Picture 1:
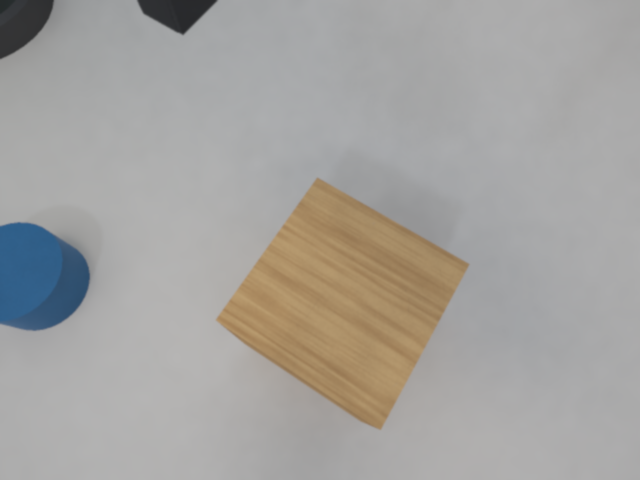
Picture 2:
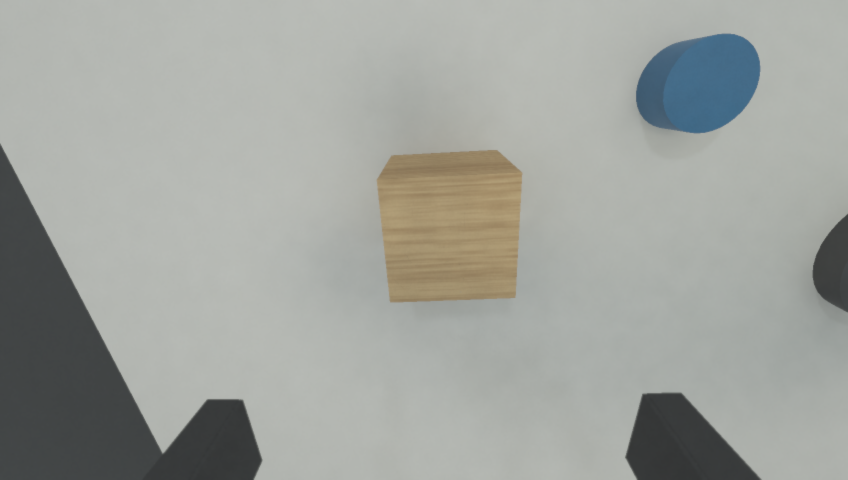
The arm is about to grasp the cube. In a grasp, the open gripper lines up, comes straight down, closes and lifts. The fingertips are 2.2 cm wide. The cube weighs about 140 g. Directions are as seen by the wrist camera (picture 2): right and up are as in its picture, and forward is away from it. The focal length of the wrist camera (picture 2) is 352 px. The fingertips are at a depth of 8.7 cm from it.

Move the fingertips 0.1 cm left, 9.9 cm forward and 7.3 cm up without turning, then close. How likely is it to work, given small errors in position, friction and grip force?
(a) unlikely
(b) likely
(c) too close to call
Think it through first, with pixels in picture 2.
Open fingertips: (341, 192) and (518, 186)
Their height above the table: 3.0 cm
Way in: clear.
The fingers overlap it by 3.2 cm from their tips.
Width at the pads: 6.3 cm
Once gripped, the pads press on it head-on.
Weight: about 140 g
Center of mass: (447, 220), 1.7 cm horizontally from the middle of where it's gripped
The pads can hold that.
Answer: b

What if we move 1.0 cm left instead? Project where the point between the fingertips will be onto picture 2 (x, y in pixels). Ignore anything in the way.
(401, 428)

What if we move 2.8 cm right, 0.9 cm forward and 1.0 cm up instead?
(541, 374)

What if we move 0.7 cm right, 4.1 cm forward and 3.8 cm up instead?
(454, 262)

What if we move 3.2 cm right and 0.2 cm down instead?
(568, 436)

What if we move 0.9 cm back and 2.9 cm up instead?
(441, 319)

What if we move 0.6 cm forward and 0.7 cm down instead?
(440, 441)

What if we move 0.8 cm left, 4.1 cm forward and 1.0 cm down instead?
(414, 395)
